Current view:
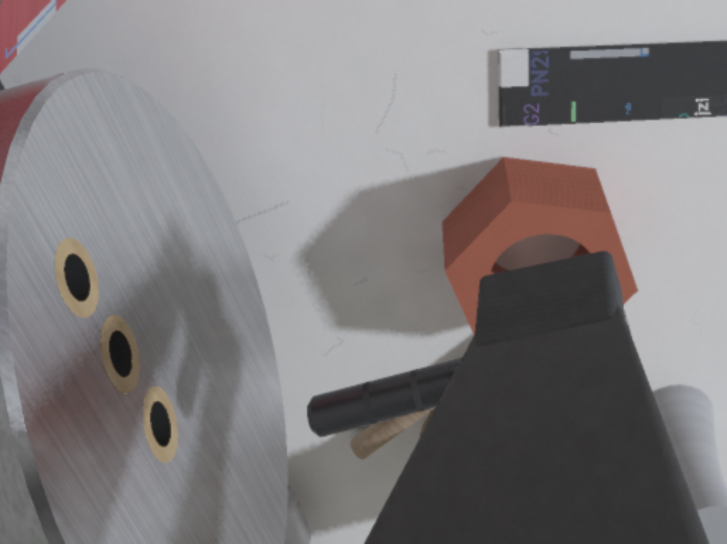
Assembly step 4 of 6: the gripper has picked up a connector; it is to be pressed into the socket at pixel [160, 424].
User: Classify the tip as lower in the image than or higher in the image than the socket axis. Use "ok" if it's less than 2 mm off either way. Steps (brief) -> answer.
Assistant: Tip at (311, 418), socket at (160, 424)
Gap along the axis ≈ 21.9 mm
Pushed straight in, it lands at (173, 458)
Its miss has a component of 36.9 px down in the image
Scale that way ≈ 6.73 px/mm
Offset = 36.9 / 6.73 = 5.5 mm
Answer: Lower
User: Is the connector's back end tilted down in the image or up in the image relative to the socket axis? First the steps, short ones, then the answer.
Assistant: Tip at (311, 418)
20 mm back along its center line: (437, 385)
If it were straight, that would be at (436, 381)
The difference has a component of 4.0 px down in the image
At about 6.66 px/mm, that's 4.0 / 6.66 = 0.6 mm
Its back end leans asin(0.6 / 20) = 2° that way, so its tip points up in the image
Answer: Down
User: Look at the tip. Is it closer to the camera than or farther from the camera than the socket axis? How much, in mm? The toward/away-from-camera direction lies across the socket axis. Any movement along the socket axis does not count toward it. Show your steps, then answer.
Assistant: Tip at (311, 418), socket at (160, 424)
Gap along the axis ≈ 21.9 mm
Pushed straight in, it lands at (173, 458)
Its miss has a component of 6.4 px farther from the camera
Scale that way ≈ 2.87 px/mm
Offset = 6.4 / 2.87 = 2.2 mm
Answer: Farther, 2.2 mm
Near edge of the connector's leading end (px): (307, 419)
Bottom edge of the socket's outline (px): (164, 447)
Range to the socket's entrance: 17.4 cm
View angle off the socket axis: 66 degrees
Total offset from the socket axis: 5.9 mm
